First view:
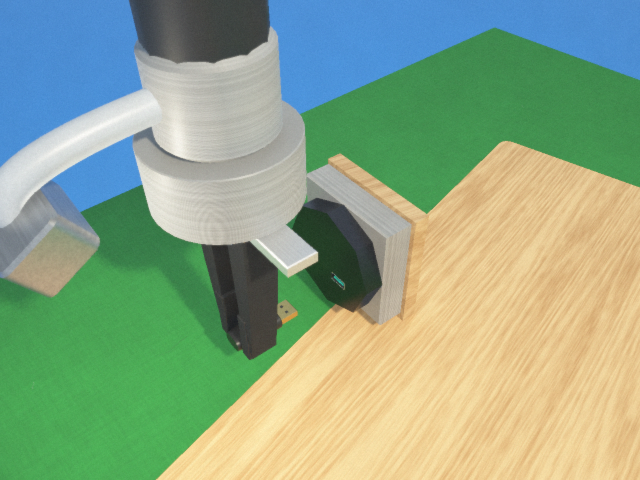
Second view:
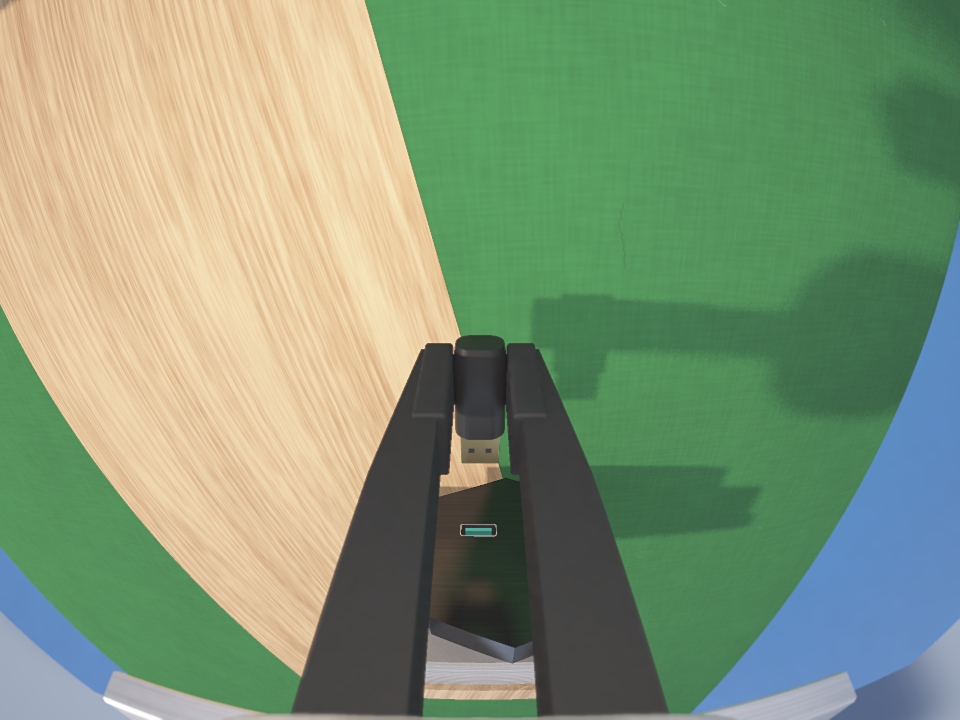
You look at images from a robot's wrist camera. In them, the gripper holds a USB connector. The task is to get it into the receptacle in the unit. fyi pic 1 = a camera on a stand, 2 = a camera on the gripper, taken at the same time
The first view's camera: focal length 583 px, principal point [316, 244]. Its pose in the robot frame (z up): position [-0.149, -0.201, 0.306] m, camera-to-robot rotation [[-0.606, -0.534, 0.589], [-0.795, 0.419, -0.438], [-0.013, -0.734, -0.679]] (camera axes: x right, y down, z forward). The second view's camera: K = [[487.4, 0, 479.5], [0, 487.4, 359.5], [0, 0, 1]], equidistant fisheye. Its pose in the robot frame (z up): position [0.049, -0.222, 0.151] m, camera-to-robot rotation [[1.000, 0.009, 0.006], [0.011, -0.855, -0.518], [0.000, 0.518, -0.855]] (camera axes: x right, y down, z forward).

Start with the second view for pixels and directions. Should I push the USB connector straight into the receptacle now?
Yes. It's lined up and straight, so push it straight in.
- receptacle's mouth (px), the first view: [337, 280]
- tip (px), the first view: [291, 307]
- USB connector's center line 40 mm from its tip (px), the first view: [236, 339]
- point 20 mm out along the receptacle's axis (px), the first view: [312, 295]
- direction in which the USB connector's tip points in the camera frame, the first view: [0.79, -0.42, 0.44]
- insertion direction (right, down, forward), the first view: [0.80, -0.42, 0.44]
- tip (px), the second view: [480, 459]
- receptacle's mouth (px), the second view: [478, 530]
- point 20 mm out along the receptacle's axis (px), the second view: [479, 493]
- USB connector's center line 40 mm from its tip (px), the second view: [480, 351]
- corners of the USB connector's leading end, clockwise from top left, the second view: [461, 454], [498, 454], [498, 463], [461, 463]
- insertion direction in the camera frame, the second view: [-0.01, 0.86, 0.52]
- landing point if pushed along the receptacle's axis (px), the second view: [478, 529]
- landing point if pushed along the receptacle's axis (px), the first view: [337, 281]

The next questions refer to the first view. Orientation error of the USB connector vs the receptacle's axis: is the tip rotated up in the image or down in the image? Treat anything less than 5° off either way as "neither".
neither

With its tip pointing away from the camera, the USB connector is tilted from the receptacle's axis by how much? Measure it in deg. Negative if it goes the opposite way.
0
